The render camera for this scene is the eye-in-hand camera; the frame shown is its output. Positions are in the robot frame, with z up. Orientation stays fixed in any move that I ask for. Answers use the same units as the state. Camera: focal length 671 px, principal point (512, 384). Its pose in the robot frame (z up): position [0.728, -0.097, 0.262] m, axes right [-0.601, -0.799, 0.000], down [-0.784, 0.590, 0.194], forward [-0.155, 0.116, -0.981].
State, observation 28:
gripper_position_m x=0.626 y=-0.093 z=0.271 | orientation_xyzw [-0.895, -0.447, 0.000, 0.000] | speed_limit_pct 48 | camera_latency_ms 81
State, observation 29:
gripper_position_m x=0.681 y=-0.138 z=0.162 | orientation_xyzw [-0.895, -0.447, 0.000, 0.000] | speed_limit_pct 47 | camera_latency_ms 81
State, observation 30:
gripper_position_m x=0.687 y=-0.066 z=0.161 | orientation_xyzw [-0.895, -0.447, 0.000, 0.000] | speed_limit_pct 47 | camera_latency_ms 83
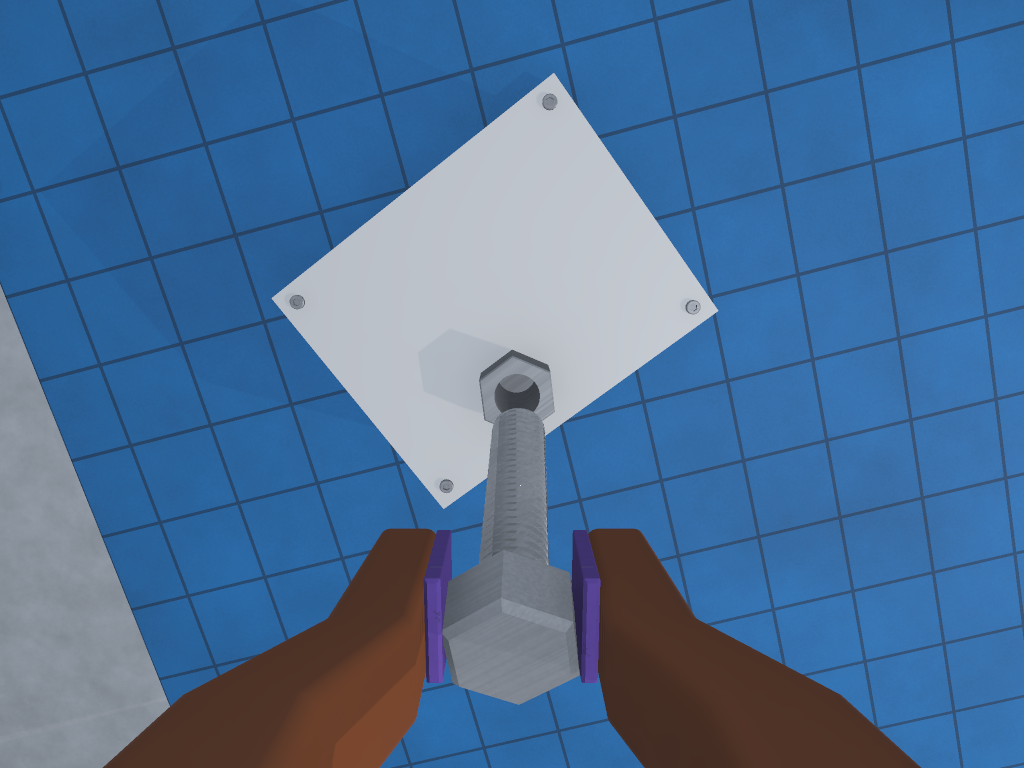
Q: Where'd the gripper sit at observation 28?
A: x=0.626 y=-0.093 z=0.271

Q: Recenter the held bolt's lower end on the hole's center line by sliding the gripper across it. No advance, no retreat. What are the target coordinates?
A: x=0.686 y=-0.065 z=0.161

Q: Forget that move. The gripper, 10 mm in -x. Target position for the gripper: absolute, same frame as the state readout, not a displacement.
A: x=0.677 y=-0.066 z=0.161
